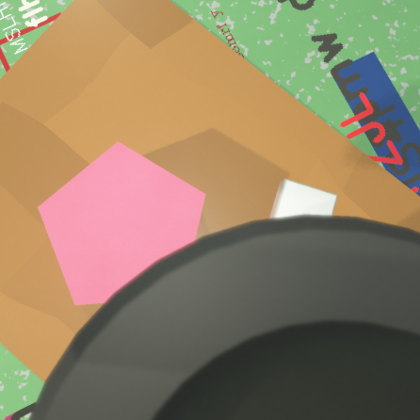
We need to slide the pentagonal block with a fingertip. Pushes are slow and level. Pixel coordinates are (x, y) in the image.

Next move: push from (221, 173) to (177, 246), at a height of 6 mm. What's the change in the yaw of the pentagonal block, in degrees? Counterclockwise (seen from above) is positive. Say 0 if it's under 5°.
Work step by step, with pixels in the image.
In the image, it goes mostly down.
The center of mass is at (128, 230).
The push's line passes right of the center of mass.
Pushing down, right of the center of mass, turns it clockwise.
Answer: -31
